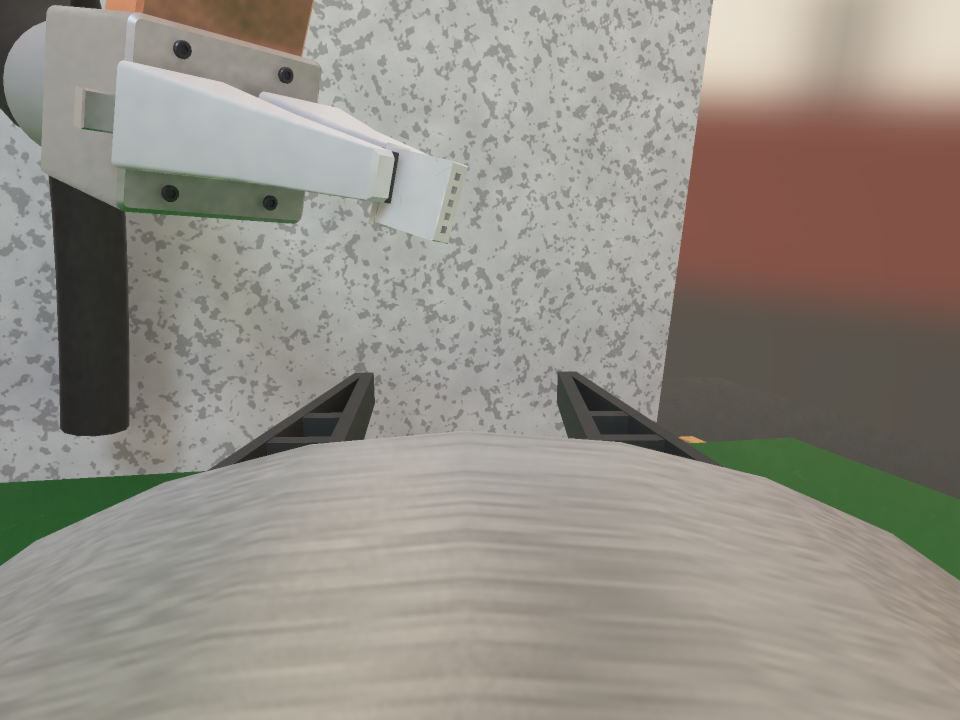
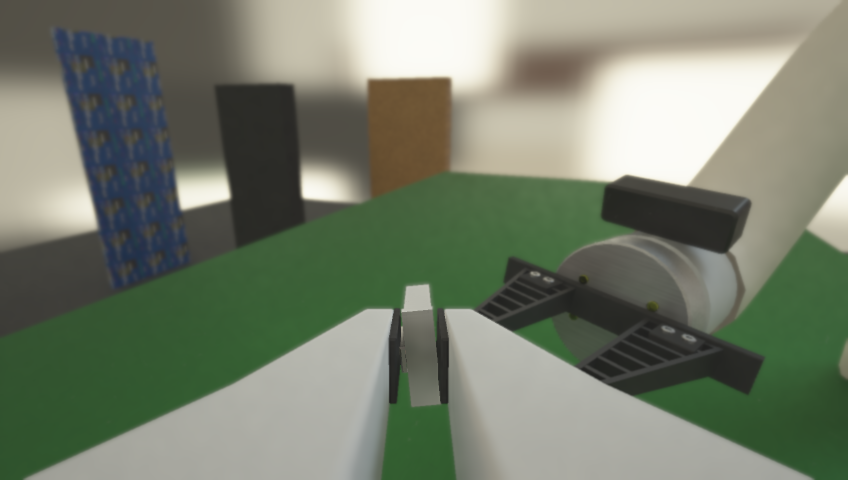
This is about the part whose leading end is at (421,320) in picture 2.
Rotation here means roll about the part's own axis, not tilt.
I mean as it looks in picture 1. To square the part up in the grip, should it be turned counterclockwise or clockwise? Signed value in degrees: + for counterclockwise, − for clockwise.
6
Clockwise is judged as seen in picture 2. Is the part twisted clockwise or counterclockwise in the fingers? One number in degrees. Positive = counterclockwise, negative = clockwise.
6
